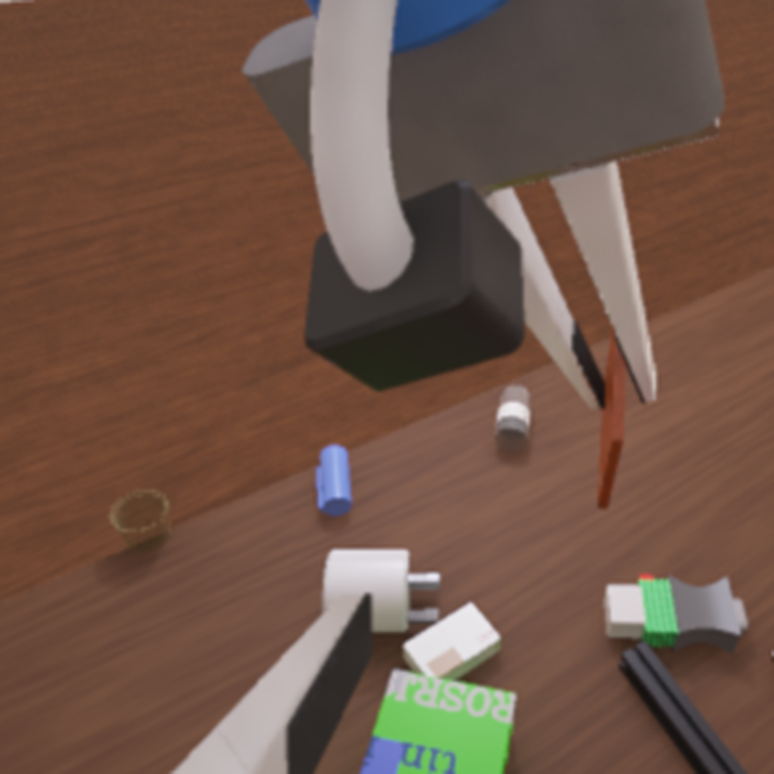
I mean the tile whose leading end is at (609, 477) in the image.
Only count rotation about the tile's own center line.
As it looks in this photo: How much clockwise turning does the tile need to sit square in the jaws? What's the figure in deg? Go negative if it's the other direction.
-23

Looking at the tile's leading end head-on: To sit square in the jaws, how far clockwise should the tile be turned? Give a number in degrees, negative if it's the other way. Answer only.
-23

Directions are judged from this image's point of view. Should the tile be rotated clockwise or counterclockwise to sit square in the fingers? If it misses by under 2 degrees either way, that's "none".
Counterclockwise

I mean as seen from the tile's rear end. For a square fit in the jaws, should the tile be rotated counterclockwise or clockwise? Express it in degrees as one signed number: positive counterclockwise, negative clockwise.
-23
